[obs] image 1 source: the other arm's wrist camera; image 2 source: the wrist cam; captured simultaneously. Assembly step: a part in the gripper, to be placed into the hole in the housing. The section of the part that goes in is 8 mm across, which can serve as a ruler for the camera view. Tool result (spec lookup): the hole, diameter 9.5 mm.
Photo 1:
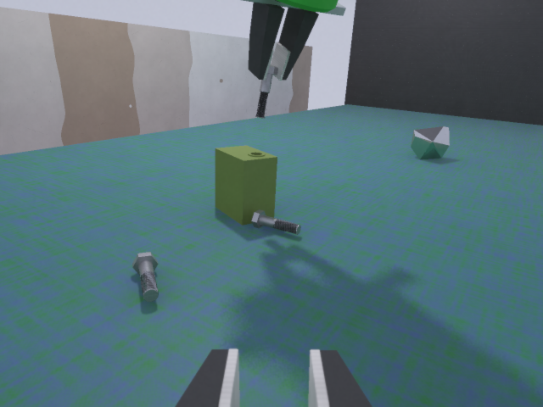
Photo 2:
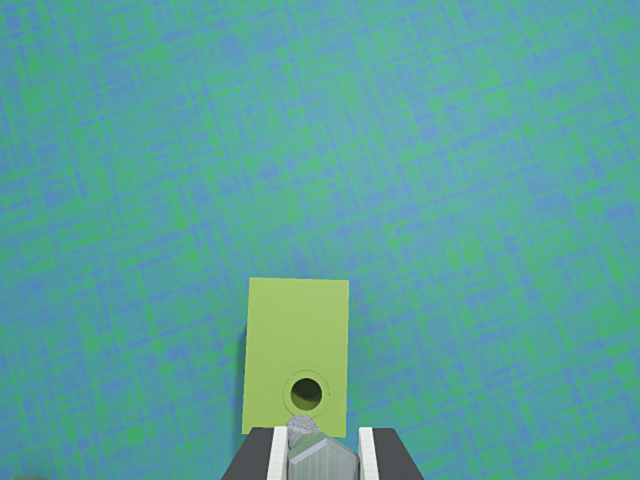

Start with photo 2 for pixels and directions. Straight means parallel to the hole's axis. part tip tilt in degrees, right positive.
-9.0
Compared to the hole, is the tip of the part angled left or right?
Left.
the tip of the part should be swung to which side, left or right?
right
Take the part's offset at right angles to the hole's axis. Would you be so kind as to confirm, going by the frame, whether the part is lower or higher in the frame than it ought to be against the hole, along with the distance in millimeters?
Lower, 4.0 mm
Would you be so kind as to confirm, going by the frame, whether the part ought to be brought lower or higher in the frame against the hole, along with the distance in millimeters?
Higher, 4.0 mm
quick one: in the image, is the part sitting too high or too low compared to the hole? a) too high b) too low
b
